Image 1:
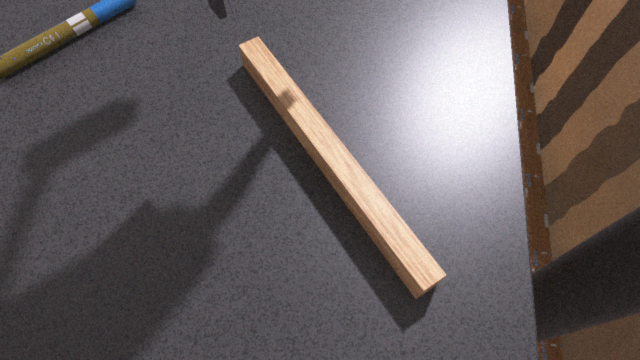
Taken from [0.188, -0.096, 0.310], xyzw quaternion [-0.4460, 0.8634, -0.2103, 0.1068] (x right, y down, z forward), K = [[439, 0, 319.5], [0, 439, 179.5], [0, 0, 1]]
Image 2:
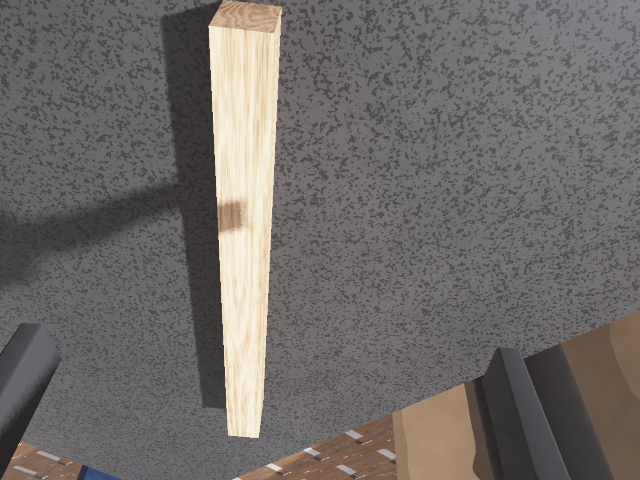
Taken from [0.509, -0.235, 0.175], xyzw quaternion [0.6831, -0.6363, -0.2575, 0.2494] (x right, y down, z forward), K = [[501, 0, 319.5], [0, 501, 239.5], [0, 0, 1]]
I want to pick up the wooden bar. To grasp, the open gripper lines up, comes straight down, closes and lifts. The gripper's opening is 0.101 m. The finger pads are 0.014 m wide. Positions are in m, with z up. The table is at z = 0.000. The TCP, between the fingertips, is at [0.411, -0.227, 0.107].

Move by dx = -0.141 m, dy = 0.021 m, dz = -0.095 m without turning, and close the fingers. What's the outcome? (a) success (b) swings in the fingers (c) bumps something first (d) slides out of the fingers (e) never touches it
a

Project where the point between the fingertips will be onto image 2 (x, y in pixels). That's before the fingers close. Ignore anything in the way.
[254, 357]

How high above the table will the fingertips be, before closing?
0.012 m
